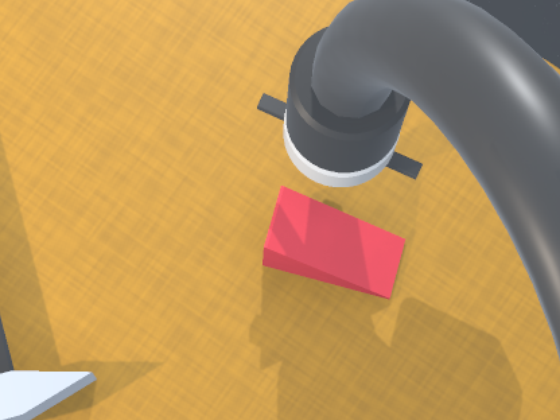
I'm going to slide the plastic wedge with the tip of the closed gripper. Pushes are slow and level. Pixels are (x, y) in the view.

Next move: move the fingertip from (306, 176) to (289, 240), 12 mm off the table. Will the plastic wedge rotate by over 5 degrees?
Yes.
